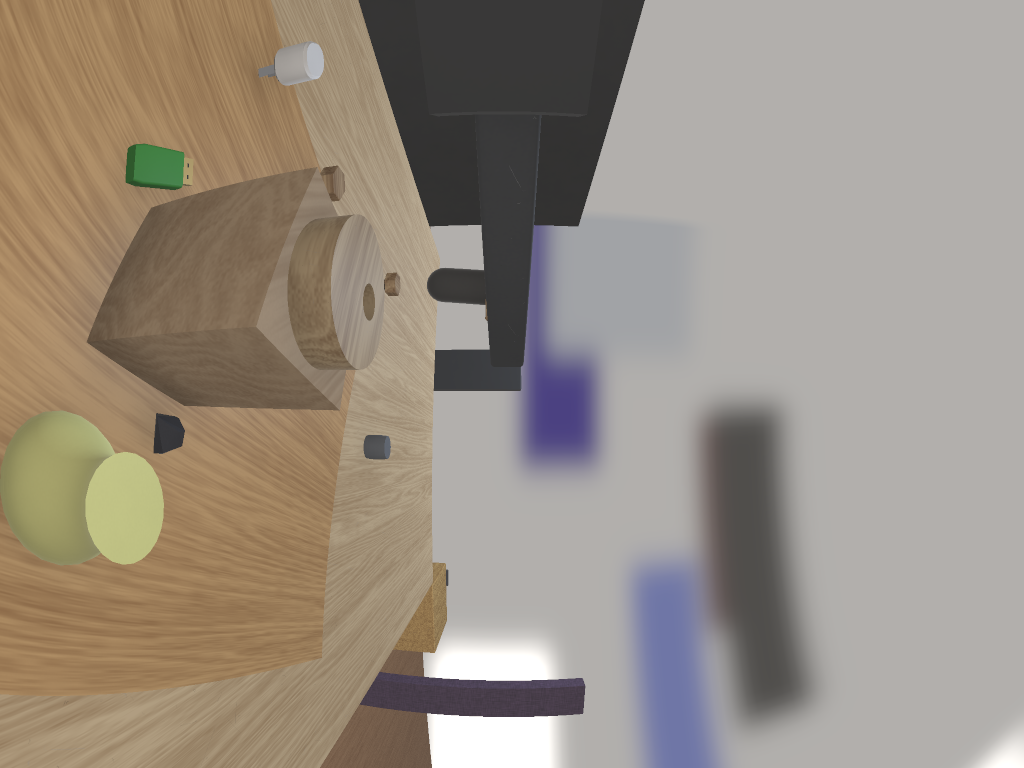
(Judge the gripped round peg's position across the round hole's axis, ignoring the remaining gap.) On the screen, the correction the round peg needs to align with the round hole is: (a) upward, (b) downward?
(b) downward
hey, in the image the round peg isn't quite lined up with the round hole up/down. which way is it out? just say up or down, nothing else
up
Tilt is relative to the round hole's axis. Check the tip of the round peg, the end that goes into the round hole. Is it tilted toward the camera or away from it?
Away from it
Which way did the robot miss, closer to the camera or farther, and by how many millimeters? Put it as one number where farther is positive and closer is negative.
-6.5 mm
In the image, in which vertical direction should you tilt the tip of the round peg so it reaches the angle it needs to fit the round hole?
Down
